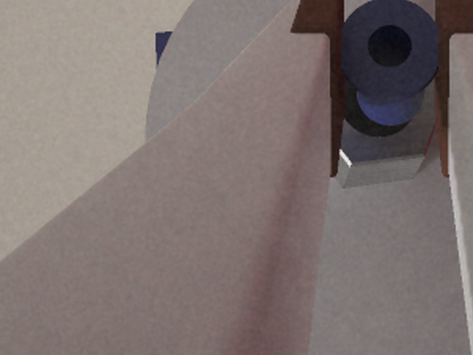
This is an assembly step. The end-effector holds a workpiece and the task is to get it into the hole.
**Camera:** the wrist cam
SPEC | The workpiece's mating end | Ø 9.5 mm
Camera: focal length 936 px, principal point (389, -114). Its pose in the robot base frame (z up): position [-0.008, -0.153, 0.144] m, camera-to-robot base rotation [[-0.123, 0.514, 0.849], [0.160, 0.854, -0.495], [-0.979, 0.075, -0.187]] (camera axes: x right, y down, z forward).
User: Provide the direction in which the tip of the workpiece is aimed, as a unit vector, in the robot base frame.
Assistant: [0.99, -0.01, -0.13]
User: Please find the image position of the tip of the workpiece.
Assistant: (390, 91)
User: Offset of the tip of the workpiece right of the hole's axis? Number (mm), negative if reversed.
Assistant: 1.4
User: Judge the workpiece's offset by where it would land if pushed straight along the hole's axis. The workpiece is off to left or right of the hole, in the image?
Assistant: Right
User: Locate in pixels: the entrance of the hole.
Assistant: (377, 97)
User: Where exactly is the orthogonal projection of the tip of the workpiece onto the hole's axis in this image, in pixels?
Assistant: (383, 81)
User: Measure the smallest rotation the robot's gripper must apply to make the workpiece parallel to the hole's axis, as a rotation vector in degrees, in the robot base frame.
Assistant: [0, -8, 1]
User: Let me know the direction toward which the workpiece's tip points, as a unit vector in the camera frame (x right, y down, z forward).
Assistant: [0.01, 0.49, 0.87]
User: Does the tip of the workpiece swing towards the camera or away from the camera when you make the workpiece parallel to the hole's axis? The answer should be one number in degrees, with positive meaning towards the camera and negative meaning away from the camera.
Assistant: 4
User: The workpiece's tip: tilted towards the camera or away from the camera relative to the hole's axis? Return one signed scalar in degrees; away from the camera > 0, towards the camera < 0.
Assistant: 4
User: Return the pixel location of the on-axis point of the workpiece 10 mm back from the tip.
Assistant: (390, 68)
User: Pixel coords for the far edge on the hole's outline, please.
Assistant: (390, 61)
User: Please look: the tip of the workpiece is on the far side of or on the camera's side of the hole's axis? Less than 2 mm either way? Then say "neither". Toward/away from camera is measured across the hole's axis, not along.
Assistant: neither
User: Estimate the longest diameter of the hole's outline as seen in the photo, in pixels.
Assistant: 81
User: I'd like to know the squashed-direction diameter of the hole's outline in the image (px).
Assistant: 77
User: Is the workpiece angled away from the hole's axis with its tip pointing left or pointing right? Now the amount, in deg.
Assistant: 7 degrees right
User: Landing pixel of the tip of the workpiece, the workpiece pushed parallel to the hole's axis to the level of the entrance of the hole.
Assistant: (385, 106)
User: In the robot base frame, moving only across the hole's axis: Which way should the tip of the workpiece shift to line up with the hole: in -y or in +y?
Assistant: -y
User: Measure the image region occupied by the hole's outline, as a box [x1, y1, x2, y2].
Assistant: [337, 58, 417, 137]
